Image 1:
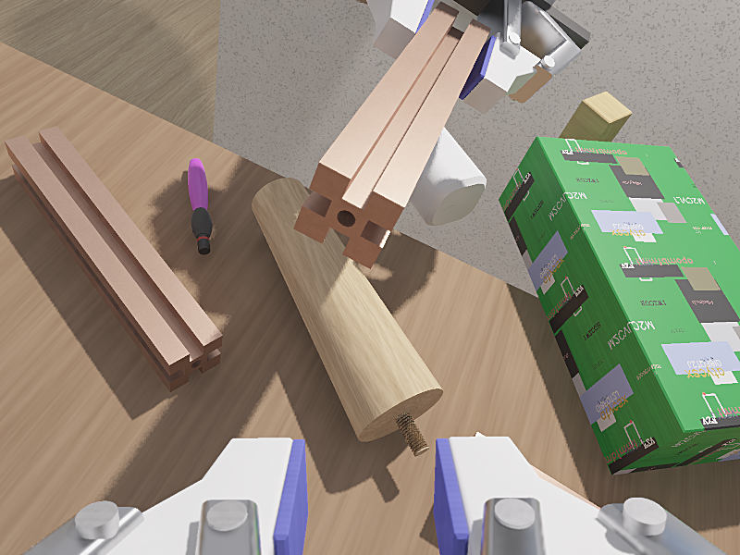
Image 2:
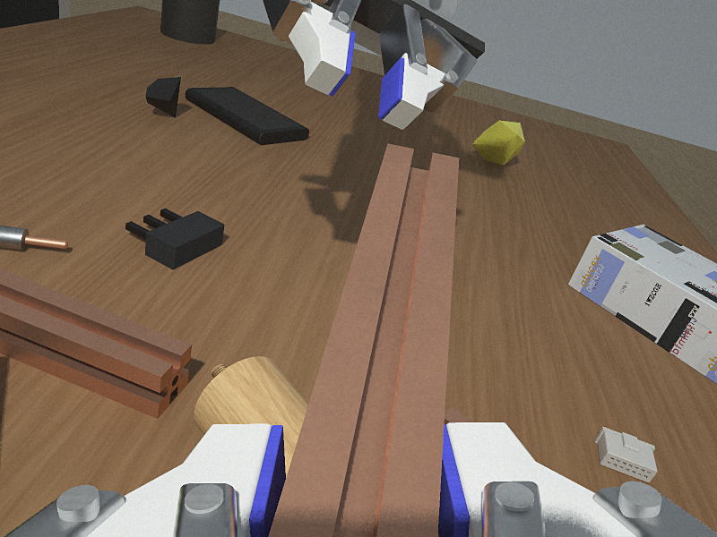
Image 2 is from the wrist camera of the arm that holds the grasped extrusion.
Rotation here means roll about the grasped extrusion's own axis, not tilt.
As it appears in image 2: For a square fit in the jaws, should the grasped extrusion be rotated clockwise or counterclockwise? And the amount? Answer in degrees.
counterclockwise, 8 deg
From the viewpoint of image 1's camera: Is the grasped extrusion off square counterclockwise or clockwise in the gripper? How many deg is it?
counterclockwise, 8 deg
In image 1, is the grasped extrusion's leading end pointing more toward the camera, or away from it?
toward
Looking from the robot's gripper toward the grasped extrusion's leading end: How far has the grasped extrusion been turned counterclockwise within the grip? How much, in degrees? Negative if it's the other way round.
-8
